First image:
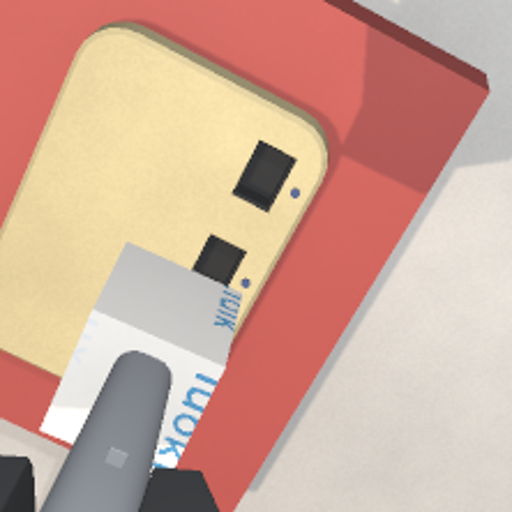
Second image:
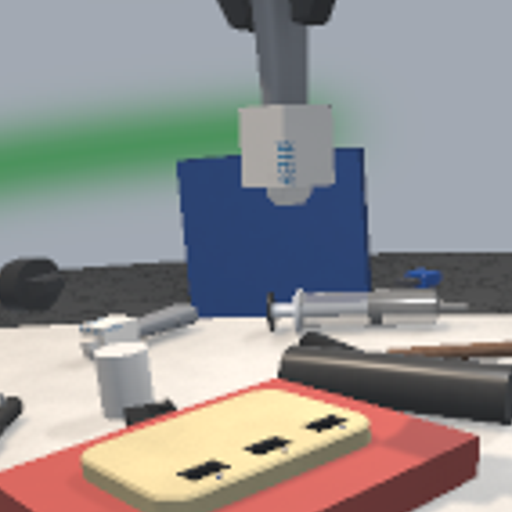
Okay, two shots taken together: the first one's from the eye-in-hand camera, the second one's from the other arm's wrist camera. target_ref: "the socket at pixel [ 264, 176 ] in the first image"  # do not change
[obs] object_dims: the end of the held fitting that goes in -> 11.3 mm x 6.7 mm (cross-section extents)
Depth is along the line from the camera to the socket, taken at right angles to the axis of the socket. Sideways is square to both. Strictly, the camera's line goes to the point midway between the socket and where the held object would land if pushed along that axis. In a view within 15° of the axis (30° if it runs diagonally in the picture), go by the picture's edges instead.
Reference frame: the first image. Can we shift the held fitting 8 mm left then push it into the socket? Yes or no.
No. That move goes the wrong way. Swing the held fitting's back end 2° away from the camera, pivoting on its tip. Turn it 2° clockwise, as seen from its back end. Shift the held fitting 8 mm right. Then push it straight in.

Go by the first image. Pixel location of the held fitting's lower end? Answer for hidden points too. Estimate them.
(165, 307)

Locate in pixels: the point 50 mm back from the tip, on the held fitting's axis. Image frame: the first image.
(94, 496)

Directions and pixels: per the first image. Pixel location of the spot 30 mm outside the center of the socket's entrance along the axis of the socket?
(245, 235)

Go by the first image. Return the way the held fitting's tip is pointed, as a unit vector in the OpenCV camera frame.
[0.04, -0.42, 0.91]

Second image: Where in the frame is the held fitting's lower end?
(289, 204)

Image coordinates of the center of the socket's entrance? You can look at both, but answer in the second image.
(325, 423)

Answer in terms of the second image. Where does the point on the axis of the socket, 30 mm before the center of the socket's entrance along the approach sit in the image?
(319, 325)

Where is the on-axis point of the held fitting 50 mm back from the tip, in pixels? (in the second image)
(281, 30)

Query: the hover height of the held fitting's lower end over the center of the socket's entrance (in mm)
65 mm

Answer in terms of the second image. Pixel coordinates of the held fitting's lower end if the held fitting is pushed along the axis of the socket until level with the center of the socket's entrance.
(304, 418)

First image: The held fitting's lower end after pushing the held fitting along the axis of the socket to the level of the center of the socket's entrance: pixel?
(225, 161)

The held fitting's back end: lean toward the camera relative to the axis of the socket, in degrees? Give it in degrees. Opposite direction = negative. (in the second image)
-1

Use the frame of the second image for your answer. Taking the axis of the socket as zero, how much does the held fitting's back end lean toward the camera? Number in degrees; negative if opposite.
-1

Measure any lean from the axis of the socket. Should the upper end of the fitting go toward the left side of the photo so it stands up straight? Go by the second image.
Yes

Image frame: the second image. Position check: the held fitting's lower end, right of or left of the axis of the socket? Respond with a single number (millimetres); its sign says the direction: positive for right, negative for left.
-6

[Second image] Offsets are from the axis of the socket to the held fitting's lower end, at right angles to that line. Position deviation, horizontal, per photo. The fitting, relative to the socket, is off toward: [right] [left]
Left
